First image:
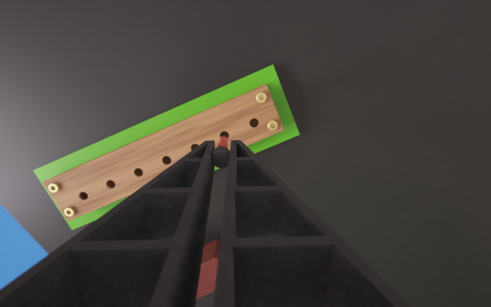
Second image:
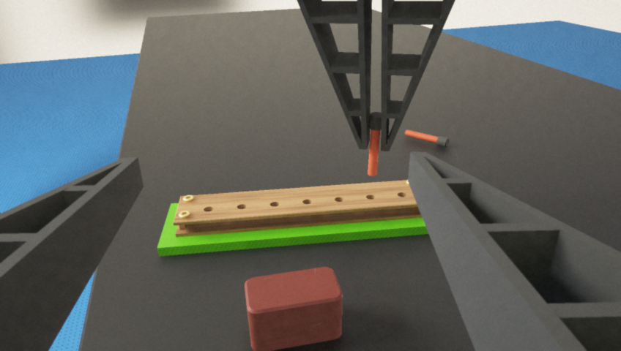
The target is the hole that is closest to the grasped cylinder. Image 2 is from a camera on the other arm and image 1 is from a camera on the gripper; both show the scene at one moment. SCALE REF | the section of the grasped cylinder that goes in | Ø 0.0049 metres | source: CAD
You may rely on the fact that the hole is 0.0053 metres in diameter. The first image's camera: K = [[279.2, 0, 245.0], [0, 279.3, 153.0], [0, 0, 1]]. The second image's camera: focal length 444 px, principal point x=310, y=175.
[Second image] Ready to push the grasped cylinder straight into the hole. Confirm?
Yes. It's lined up and straight, so push it straight in.
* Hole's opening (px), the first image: x=224, y=135
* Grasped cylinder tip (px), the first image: x=223, y=140
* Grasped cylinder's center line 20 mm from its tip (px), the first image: x=222, y=150
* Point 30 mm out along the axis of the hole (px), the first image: x=221, y=147
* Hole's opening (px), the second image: x=370, y=197
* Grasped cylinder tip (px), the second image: x=372, y=173
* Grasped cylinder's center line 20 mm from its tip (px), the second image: x=374, y=141
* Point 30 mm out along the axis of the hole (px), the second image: x=373, y=149
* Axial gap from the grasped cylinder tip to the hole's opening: 15.2 mm
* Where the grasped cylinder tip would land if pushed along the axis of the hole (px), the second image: x=371, y=197
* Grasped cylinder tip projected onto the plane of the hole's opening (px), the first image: x=224, y=135
